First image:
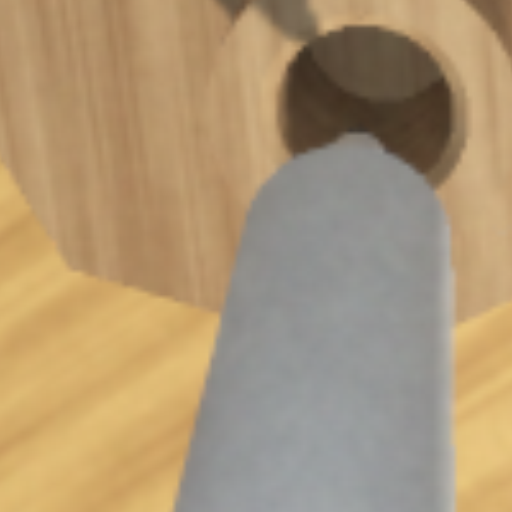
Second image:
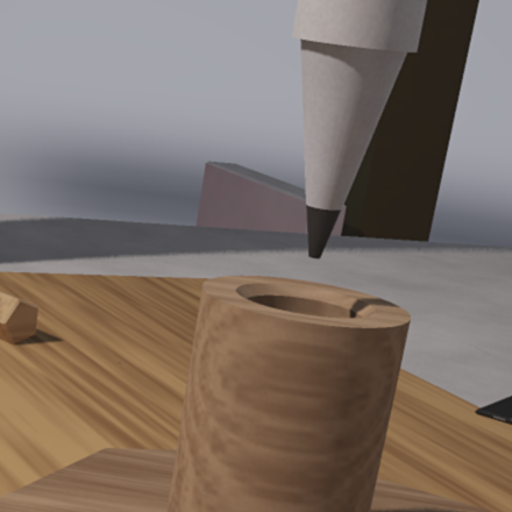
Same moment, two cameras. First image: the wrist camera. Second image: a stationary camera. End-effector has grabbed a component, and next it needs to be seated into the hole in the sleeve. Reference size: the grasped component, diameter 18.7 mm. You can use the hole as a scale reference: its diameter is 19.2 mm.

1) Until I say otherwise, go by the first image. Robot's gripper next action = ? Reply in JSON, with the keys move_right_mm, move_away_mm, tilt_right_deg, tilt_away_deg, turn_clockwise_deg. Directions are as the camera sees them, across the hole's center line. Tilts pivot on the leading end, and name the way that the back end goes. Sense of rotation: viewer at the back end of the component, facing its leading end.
{"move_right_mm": 0.0, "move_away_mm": 0.2, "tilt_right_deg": -2, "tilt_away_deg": 0, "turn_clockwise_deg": 0}
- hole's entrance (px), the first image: x=364, y=116
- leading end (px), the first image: x=360, y=134
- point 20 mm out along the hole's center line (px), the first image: x=351, y=176
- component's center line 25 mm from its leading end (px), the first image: x=350, y=215
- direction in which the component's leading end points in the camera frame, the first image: [-0.06, -0.38, 0.92]
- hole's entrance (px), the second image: x=305, y=299
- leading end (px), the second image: x=314, y=257
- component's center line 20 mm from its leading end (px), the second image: x=337, y=130
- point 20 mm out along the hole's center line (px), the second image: x=328, y=175
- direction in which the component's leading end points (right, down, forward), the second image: [-0.11, 0.93, 0.34]
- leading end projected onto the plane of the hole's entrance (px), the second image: x=306, y=300
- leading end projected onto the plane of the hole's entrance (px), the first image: x=364, y=114
